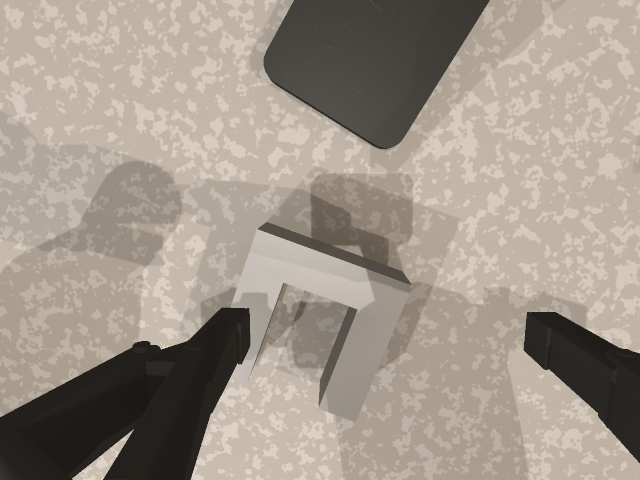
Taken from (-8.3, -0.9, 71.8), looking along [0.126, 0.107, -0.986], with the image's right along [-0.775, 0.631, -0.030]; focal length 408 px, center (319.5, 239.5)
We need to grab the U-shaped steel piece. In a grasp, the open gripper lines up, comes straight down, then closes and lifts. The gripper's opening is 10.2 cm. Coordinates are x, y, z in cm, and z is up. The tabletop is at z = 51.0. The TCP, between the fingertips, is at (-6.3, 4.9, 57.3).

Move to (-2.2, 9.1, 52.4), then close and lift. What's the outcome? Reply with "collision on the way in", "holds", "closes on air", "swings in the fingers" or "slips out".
swings in the fingers

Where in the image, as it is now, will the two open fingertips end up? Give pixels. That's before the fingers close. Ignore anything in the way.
(262, 399) and (461, 403)

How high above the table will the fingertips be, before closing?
1.4 cm

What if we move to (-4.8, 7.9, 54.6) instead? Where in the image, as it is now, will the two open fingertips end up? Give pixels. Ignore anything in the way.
(280, 372) and (507, 376)
